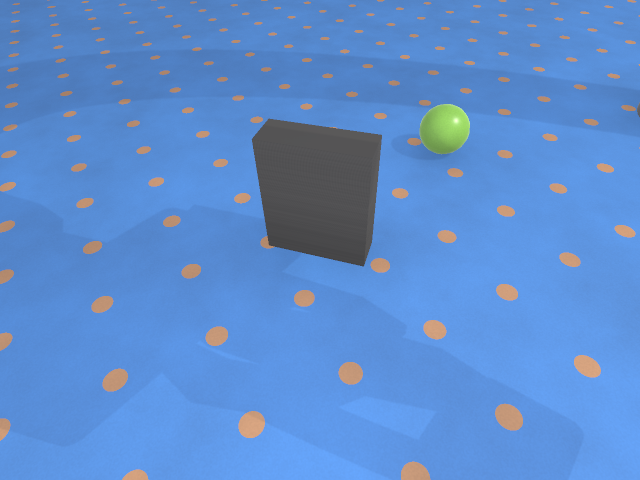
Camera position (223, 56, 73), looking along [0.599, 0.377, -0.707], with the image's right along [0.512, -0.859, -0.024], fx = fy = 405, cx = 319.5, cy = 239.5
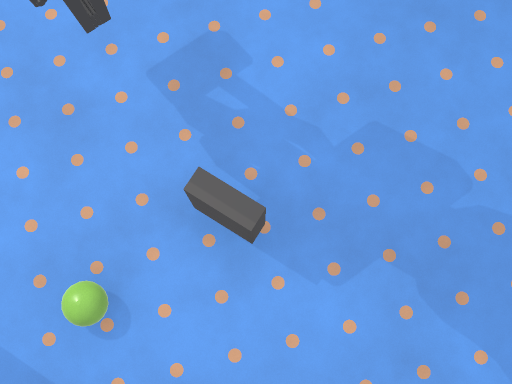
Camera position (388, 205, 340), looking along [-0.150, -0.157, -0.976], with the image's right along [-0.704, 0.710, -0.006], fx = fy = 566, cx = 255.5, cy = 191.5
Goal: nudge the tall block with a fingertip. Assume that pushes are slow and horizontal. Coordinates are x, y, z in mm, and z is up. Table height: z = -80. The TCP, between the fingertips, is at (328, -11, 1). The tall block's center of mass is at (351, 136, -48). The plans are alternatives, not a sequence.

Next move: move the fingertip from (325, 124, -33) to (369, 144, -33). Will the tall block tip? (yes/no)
yes

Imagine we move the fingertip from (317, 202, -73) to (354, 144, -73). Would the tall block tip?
No

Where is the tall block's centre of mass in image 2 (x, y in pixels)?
(227, 207)

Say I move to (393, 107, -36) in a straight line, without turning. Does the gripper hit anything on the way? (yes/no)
no

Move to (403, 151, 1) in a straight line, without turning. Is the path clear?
Yes.
